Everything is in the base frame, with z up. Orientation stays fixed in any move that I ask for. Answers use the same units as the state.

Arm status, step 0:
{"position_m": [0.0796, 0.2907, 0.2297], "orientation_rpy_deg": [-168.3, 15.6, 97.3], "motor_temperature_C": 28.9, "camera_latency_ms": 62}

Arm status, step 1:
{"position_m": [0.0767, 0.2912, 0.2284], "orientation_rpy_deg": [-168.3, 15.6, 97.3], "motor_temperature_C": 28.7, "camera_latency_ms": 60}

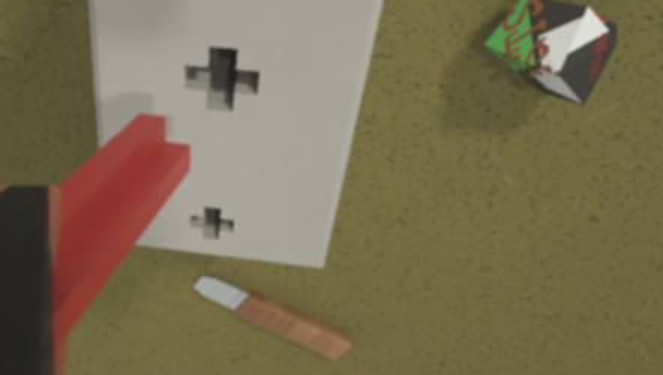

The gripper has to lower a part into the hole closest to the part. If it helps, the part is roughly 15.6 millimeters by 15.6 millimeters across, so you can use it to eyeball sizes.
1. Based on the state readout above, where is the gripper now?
[0.0767, 0.2912, 0.2284]
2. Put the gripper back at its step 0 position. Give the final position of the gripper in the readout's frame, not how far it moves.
[0.0796, 0.2907, 0.2297]
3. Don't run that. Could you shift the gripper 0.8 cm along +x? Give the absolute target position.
[0.0847, 0.2912, 0.2284]
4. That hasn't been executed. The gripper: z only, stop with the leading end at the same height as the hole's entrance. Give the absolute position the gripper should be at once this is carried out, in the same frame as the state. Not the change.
[0.0767, 0.2912, 0.2021]
